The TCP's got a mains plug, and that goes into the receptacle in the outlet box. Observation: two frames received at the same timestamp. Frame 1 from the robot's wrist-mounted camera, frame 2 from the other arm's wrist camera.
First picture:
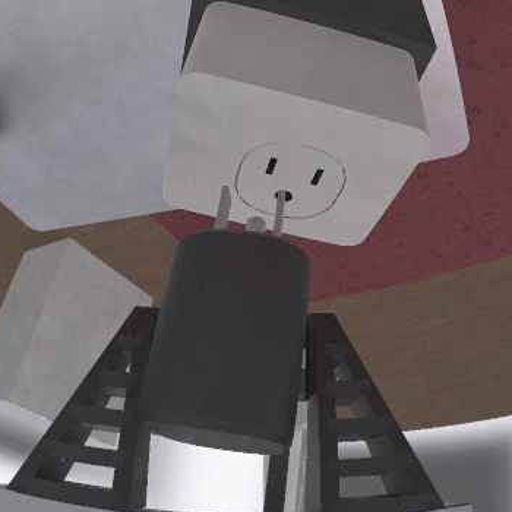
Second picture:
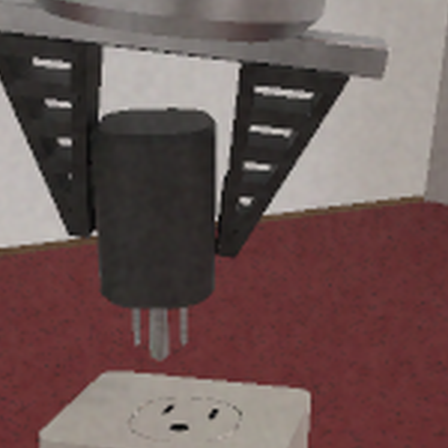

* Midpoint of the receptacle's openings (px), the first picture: (289, 183)
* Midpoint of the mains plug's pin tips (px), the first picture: (255, 207)
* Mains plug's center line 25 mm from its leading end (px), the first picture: (240, 303)
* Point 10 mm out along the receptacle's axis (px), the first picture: (286, 212)
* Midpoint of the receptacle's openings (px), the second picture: (185, 418)
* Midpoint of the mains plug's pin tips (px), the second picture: (160, 347)
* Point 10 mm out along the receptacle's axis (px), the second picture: (185, 383)
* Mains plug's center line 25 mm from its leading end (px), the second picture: (157, 252)
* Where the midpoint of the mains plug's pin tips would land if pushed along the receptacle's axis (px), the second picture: (161, 405)
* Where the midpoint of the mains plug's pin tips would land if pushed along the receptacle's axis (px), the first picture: (262, 157)
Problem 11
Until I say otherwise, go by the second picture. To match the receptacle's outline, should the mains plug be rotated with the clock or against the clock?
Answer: with
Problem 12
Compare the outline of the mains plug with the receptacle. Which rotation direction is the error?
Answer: Counterclockwise
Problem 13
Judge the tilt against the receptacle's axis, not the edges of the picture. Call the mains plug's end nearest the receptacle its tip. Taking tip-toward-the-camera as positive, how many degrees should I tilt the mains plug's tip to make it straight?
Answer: 4 degrees
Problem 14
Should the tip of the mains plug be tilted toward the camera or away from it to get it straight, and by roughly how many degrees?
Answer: Toward the camera, 4°
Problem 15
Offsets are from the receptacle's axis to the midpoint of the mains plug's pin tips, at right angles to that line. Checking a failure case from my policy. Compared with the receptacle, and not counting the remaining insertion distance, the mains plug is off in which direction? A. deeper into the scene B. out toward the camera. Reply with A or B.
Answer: A
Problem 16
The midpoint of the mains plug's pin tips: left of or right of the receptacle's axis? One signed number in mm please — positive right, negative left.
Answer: -6.6
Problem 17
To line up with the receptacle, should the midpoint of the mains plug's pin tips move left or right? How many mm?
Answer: 6.6 mm right
